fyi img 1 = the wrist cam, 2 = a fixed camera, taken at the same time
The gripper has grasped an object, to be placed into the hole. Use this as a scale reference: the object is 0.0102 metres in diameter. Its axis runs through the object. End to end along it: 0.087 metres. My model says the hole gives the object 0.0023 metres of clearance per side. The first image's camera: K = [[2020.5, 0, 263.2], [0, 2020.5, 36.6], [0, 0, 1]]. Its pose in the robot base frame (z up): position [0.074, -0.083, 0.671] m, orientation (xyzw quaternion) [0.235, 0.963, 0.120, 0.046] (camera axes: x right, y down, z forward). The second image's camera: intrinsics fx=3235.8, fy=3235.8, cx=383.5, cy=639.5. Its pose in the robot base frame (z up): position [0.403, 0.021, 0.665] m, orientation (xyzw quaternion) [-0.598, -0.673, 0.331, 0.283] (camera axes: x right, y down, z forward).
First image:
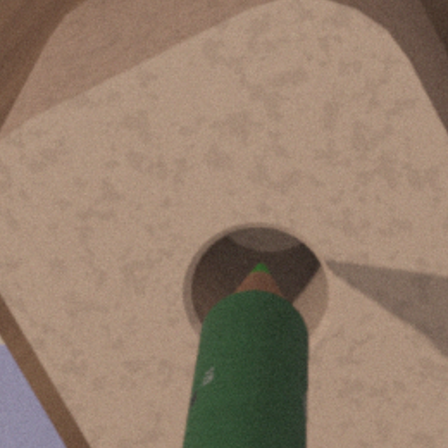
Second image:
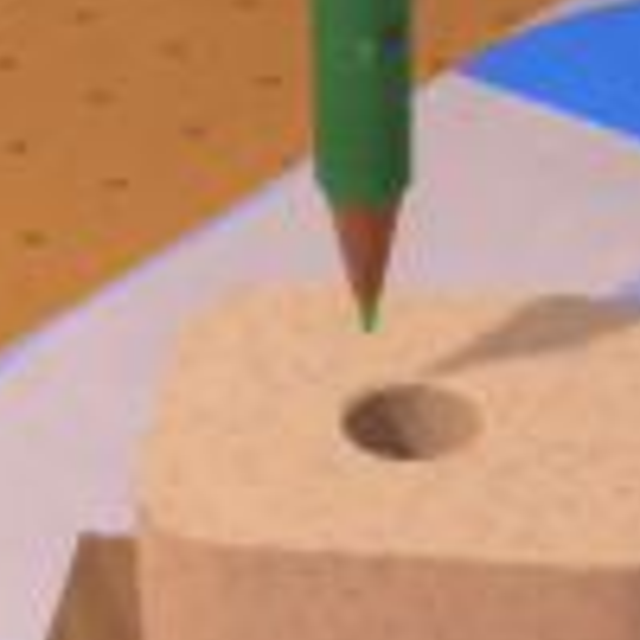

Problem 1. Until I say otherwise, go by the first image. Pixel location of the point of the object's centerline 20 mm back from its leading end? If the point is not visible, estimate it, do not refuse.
(253, 347)
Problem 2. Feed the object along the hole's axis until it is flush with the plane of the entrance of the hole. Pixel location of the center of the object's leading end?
(263, 239)
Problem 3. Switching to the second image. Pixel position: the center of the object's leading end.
(367, 330)
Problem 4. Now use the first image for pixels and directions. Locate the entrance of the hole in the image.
(259, 294)
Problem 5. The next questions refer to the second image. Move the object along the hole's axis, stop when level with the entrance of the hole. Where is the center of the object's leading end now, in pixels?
(369, 396)
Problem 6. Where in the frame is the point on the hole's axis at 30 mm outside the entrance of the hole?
(411, 171)
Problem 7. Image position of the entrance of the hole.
(414, 416)
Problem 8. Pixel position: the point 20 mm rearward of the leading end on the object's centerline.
(364, 166)
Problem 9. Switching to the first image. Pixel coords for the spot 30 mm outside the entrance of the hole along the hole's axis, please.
(248, 417)
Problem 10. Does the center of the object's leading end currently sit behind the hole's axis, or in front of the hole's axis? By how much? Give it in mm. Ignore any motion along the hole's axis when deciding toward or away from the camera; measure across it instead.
in front, 6.3 mm
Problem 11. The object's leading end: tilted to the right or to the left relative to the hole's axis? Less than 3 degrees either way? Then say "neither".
neither
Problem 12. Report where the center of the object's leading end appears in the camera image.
(261, 268)
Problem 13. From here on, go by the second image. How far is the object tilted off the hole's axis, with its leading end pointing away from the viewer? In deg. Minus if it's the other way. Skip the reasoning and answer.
0.0
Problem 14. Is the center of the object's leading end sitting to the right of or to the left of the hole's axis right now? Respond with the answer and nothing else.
left
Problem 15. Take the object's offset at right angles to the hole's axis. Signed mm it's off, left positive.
4.8 mm
